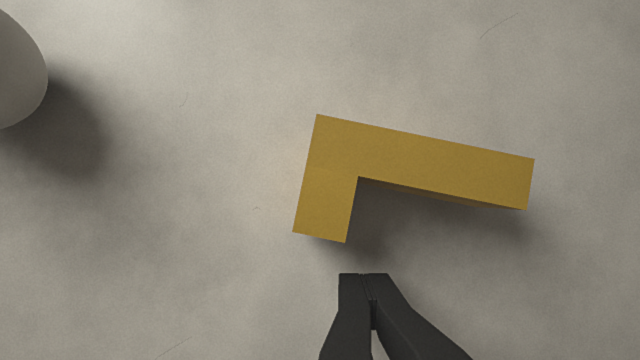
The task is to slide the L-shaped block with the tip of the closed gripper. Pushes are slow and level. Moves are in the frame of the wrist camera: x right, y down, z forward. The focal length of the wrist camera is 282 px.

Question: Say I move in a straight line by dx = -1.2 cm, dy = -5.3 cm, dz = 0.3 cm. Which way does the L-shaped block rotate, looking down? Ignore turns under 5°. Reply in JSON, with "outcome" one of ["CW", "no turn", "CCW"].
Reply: {"outcome": "CW"}

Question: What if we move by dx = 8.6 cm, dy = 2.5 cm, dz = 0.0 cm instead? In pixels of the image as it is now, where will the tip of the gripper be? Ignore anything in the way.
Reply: [564, 346]

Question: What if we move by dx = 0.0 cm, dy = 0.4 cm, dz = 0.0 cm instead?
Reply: [362, 297]
